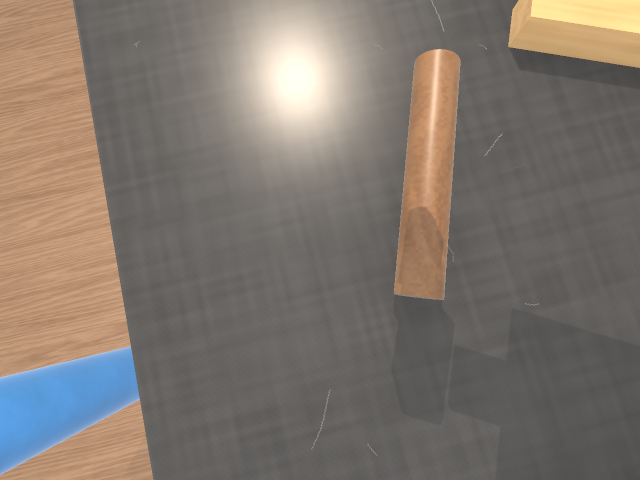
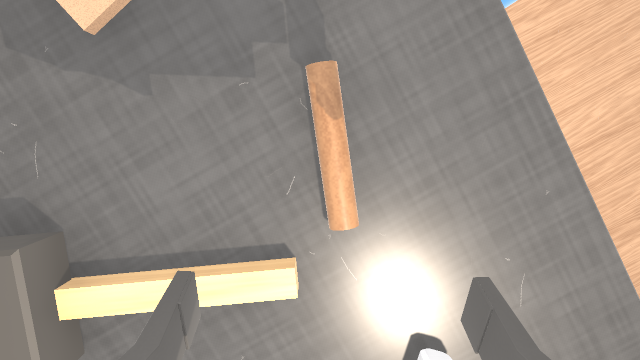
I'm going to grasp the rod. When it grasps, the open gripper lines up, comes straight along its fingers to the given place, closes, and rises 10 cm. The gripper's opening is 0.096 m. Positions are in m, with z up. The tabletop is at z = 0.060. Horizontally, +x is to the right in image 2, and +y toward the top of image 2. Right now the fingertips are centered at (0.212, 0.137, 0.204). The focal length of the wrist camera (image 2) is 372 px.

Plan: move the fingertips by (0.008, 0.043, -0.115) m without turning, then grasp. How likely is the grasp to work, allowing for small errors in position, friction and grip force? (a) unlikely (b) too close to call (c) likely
a

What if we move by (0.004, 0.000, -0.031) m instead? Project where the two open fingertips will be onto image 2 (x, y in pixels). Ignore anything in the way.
(228, 263) and (446, 268)

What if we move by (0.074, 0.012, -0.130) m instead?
(359, 197) and (494, 200)
